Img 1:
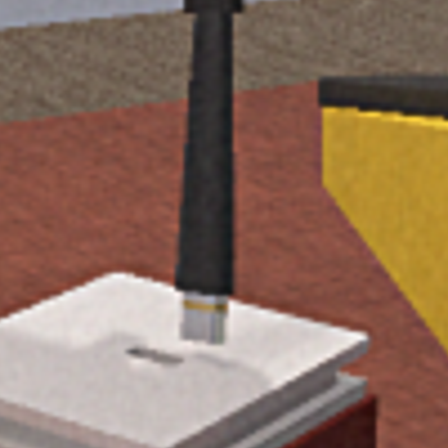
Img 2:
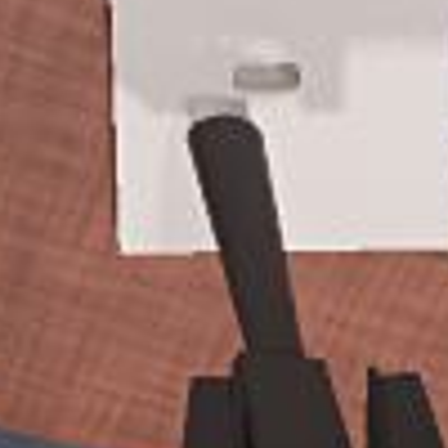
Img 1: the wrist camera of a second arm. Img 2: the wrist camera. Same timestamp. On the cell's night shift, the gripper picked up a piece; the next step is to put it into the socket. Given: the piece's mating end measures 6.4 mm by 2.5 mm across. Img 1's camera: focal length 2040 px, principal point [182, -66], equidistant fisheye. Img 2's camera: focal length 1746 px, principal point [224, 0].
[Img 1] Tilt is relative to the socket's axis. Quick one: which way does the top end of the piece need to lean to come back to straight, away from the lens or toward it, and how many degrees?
Toward the lens, 14.1°
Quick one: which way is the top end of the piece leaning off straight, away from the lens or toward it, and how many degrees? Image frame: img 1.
Away from the lens, 14.1°
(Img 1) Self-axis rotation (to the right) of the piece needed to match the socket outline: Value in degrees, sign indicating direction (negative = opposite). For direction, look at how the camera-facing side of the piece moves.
17.4
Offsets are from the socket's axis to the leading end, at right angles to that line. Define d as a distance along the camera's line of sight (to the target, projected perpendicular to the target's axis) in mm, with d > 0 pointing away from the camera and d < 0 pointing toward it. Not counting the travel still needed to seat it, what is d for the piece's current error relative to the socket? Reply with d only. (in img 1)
-1.5
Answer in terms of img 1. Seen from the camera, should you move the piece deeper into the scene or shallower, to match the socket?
Deeper
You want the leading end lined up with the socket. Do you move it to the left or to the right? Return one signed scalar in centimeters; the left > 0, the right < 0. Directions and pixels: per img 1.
0.56
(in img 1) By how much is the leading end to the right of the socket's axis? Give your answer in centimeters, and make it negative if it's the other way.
0.56
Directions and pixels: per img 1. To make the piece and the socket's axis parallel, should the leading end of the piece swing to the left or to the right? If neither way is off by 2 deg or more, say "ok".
ok
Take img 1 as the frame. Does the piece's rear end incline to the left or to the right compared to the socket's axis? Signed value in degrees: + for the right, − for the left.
0.2
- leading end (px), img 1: [202, 341]
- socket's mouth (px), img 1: [155, 356]
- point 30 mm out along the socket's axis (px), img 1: [161, 112]
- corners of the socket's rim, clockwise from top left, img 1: [122, 353], [138, 345], [187, 359], [171, 367]
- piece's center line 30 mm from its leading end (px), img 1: [211, 86]
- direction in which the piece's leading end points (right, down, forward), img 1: [-0.03, 1.00, -0.08]
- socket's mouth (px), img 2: [266, 77]
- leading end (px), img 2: [217, 104]
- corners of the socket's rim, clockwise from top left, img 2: [233, 64], [299, 63], [299, 90], [233, 91]
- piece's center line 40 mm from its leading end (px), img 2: [280, 374]
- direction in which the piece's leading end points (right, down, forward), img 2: [-0.15, -0.55, 0.82]
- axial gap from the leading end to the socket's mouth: 0.26 cm
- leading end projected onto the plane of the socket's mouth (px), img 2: [217, 94]
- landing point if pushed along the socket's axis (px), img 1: [202, 362]
